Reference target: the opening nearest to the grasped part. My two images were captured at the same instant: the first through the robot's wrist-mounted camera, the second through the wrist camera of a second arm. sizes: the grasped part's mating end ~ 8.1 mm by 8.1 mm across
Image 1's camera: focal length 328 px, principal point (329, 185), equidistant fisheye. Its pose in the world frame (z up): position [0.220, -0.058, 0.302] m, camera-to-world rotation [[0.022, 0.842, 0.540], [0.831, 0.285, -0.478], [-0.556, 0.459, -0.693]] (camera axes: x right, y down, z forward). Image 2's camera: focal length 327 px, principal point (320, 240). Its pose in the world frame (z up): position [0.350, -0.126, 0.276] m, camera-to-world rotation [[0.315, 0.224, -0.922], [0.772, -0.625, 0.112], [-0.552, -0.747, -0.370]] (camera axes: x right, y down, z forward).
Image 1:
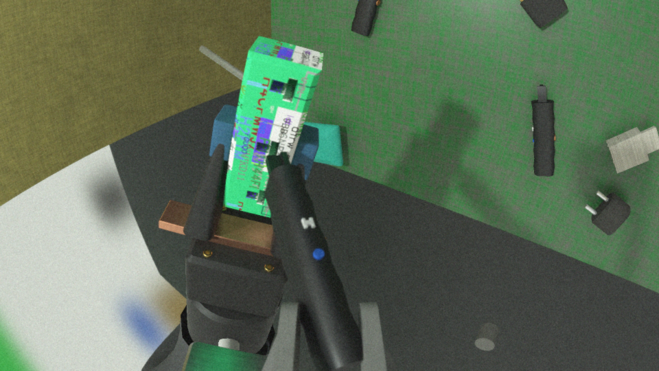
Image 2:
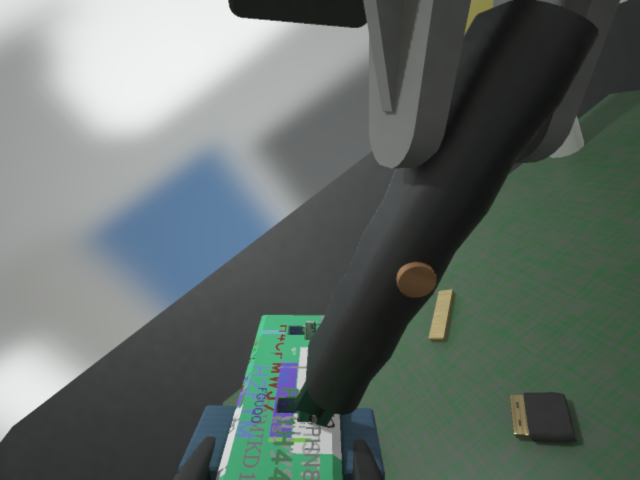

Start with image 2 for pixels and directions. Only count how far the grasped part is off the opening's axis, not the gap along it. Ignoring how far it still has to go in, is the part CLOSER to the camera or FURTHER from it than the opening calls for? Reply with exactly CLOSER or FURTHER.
CLOSER

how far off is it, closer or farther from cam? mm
closer, 3 mm
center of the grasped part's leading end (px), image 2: (310, 408)
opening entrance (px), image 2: (295, 404)
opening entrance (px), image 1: (267, 149)
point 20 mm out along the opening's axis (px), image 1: (258, 181)
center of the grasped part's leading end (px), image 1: (275, 158)
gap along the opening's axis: 2 mm
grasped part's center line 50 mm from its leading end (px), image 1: (307, 263)

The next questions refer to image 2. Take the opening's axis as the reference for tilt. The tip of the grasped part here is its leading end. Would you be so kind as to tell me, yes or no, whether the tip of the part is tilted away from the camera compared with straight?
Yes

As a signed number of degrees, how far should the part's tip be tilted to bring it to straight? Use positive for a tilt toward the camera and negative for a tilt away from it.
+4°
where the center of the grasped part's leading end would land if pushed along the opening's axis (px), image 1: (275, 155)

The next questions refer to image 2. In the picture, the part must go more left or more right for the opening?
More left

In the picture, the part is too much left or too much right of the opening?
Too much right
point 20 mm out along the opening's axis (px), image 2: (293, 344)

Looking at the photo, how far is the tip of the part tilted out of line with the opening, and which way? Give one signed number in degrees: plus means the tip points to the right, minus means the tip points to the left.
-20°

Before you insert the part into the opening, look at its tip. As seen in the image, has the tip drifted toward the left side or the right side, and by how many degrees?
The left side, 20 degrees
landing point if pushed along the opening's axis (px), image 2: (310, 413)

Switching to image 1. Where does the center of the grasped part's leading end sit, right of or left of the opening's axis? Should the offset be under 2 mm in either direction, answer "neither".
right

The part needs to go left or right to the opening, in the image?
Left

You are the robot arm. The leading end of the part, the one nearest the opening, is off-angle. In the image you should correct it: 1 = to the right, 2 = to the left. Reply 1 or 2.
1

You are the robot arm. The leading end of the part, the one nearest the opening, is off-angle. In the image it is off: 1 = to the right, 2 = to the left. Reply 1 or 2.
2
